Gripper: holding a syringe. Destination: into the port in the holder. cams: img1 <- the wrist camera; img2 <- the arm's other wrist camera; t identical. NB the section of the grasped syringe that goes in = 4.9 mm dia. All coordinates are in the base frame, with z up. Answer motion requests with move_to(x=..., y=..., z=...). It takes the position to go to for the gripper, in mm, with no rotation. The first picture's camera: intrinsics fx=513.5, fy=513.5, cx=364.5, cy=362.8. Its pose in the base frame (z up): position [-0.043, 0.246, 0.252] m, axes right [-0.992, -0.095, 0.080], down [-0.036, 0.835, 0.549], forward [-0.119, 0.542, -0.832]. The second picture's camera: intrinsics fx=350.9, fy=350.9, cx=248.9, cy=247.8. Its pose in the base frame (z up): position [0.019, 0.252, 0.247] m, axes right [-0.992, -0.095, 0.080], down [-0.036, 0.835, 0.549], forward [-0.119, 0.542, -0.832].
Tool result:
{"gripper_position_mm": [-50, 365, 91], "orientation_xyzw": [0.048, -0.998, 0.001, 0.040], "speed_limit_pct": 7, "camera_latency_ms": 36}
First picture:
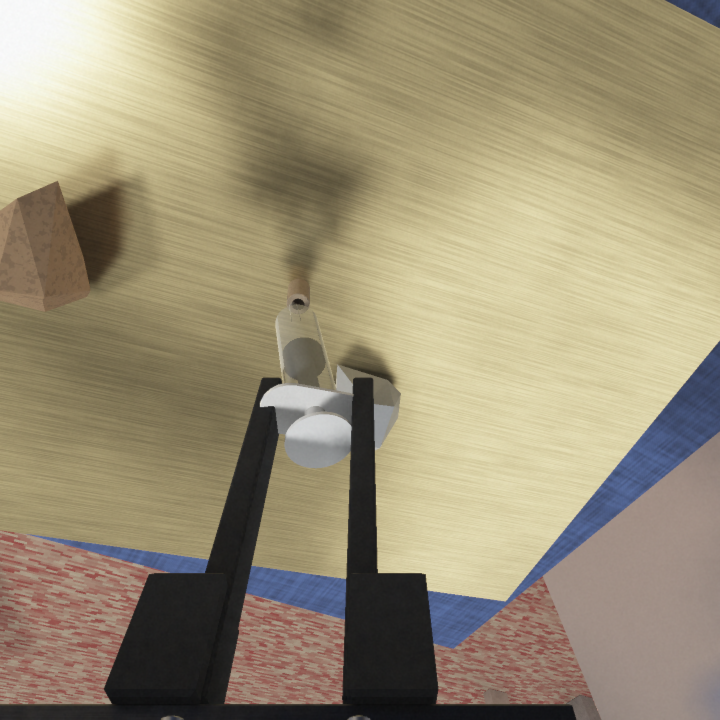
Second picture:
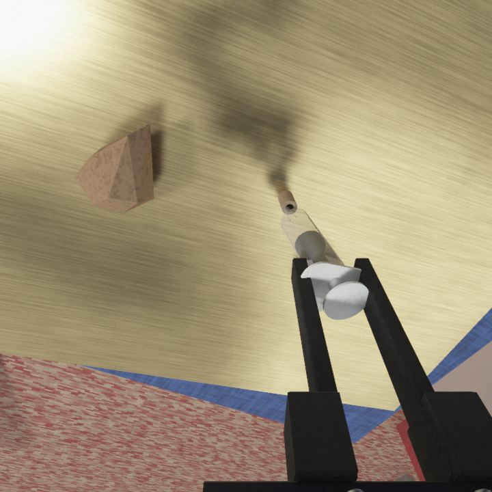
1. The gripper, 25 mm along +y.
move_to(x=-50, y=390, z=91)
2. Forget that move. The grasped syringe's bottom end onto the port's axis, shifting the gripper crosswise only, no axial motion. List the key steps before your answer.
Now at [-50, 365, 91]
Move by [-2, 0, 0]
x: -50 - 2 = -52
y: 365 + 0 = 365
z: 91 + 0 = 91
Answer: move_to(x=-52, y=365, z=91)
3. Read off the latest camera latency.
36 ms
